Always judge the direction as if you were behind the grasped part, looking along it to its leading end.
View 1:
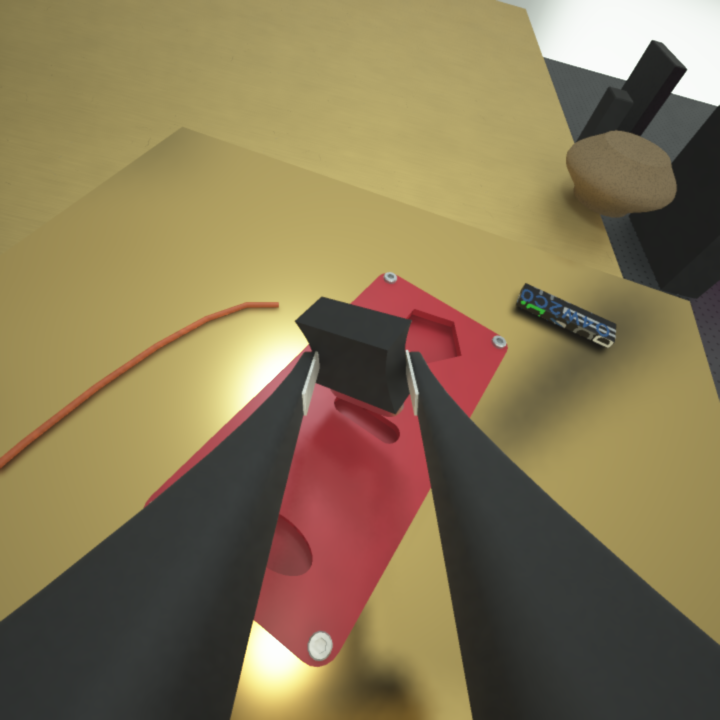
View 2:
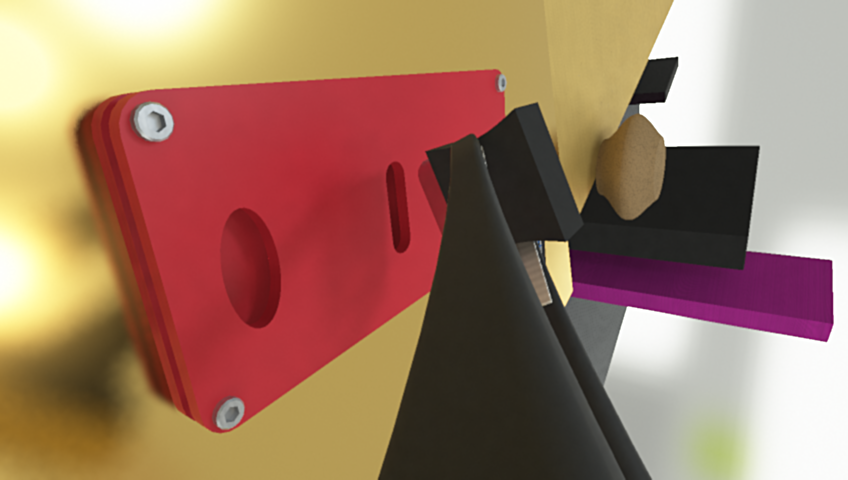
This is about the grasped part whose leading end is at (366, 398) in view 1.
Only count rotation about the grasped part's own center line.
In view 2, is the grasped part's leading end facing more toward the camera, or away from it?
away
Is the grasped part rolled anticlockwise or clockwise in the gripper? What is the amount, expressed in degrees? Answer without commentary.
31.7° clockwise
